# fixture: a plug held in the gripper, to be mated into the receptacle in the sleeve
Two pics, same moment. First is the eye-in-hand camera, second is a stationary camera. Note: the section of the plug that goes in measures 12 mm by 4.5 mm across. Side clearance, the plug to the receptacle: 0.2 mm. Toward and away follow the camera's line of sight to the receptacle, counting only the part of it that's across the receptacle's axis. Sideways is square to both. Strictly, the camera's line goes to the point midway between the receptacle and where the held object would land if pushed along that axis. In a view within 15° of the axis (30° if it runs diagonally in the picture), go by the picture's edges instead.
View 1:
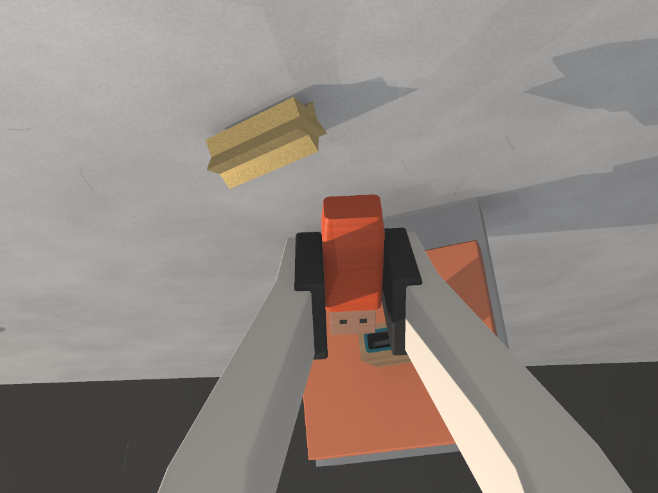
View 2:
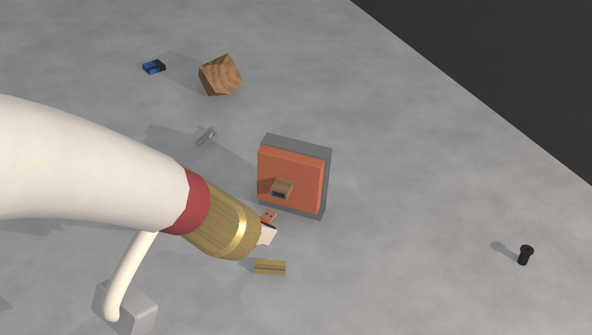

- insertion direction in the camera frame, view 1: [0.33, 0.29, 0.90]
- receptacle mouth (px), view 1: [387, 338]
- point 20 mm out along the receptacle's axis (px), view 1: [369, 327]
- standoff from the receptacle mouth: 25.4 mm
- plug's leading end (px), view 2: [272, 211]
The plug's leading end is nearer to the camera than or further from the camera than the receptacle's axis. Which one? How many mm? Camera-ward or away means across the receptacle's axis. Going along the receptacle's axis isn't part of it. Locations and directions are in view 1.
further, 2.3 mm
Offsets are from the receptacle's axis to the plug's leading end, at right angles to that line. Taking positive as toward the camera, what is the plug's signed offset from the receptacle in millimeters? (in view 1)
-2.3 mm
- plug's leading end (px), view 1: [352, 328]
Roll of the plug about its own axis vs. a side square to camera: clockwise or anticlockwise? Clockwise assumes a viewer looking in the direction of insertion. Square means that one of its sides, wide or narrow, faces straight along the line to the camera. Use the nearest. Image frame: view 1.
anticlockwise
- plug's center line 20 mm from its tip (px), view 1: [352, 278]
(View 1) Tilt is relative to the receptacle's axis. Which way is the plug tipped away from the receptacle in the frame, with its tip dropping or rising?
dropping
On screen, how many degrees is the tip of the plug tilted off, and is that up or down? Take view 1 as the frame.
32°, down
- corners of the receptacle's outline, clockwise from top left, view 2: [272, 191], [284, 194], [284, 198], [272, 195]
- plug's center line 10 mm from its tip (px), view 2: [266, 219]
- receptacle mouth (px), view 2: [278, 194]
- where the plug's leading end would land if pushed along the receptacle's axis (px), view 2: [281, 195]
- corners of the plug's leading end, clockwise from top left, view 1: [330, 322], [373, 320], [375, 333], [331, 335]
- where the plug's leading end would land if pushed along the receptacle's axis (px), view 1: [376, 342]
